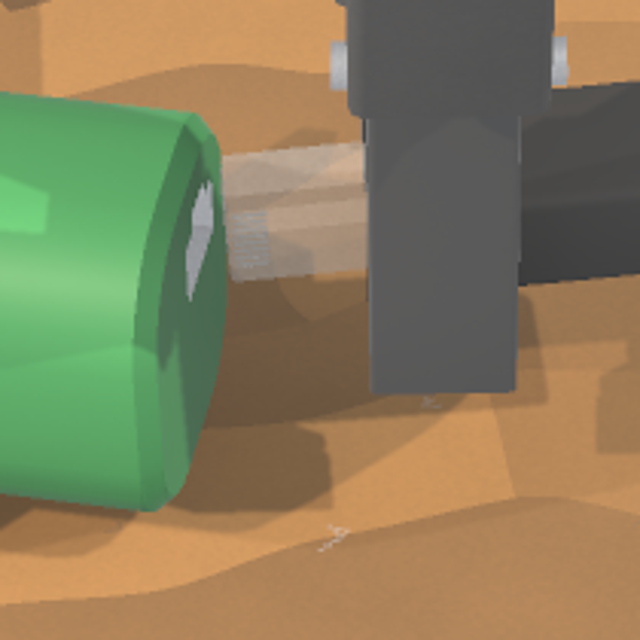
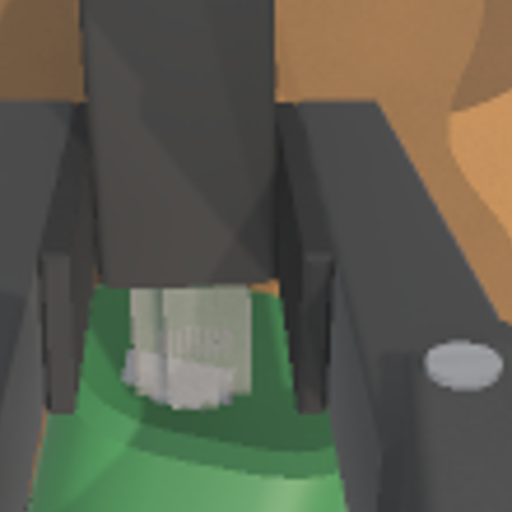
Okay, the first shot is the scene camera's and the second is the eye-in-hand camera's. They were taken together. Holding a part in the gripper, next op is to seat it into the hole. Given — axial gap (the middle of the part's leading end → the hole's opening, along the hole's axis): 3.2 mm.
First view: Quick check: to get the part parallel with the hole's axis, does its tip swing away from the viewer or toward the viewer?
Away
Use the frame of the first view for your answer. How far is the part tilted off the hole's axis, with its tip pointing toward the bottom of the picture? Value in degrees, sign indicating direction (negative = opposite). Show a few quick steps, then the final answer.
Tip at (225, 218)
30 mm back along its center line: (521, 188)
If it were straight, that would be at (518, 252)
The difference has a component of 63.3 px toward the top of the picture
At about 9.95 px/mm, that's 63.3 / 9.95 = 6.4 mm
Its back end leans asin(6.4 / 30) = 12° that way, so its tip points toward the bottom of the picture
So: 12
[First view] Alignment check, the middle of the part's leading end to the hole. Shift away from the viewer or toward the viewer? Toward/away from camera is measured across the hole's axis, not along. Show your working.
The first view: tip at (225, 218), hole at (199, 240)
The second view: tip at (194, 377), hole at (179, 376)
Let g be the gap along the axis, d the offset away from the first view's camera, and s the offset downward in the first view
s ≈ -2.5 mm
In the first view it looks 2.4 mm out along the axis: 0.98 g + 0.19 d = 2.4
In the second view it looks 1.5 mm across the axis (right is positive): -0.78 d + 0.62 s = 1.5
Solving: g = 3.2 mm, d = -3.9 mm
So: Away
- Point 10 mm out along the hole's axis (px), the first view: (295, 251)
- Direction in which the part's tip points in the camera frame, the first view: [-0.99, 0.10, 0.07]
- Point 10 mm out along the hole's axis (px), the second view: (199, 300)
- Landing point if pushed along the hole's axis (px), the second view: (188, 401)
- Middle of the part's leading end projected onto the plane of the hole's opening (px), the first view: (195, 215)
